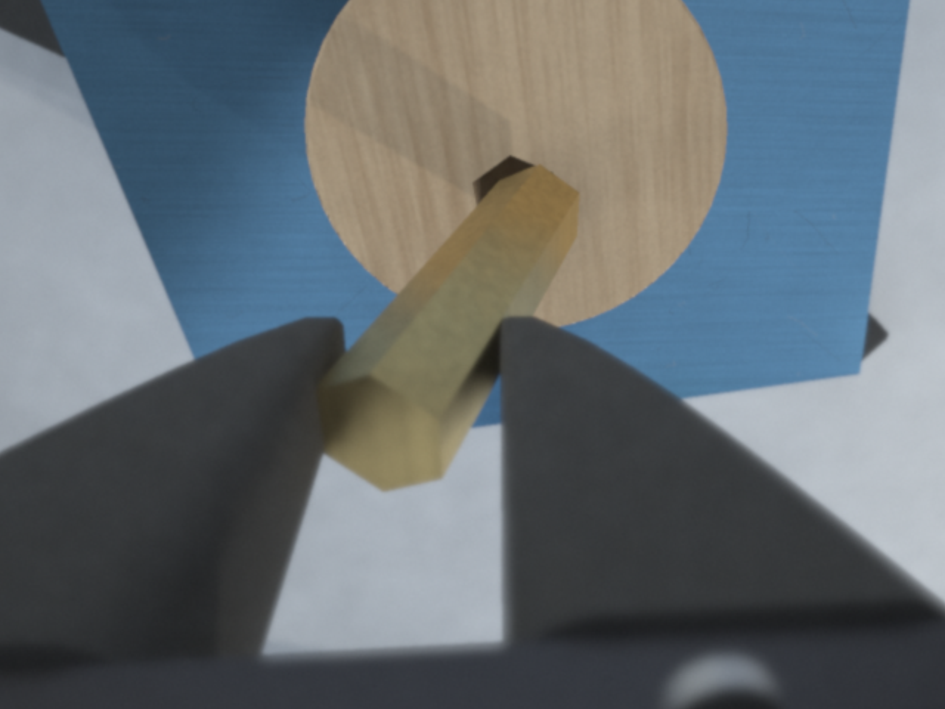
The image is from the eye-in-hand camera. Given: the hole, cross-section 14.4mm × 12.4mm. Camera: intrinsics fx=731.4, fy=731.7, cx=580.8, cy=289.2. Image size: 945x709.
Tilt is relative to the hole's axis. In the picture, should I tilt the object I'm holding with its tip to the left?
Yes
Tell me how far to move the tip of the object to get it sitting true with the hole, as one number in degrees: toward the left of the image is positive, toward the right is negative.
20.0°
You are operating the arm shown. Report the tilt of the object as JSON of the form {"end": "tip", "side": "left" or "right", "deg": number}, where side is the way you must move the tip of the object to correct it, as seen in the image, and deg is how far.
{"end": "tip", "side": "left", "deg": 20.0}
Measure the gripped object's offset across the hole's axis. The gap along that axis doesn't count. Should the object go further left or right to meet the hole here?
left
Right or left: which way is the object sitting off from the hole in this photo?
right
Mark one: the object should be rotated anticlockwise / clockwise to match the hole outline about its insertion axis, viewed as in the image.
anticlockwise
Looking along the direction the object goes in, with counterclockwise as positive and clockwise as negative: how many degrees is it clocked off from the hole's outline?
-8.2°
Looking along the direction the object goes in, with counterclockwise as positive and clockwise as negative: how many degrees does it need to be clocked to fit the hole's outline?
8.2°
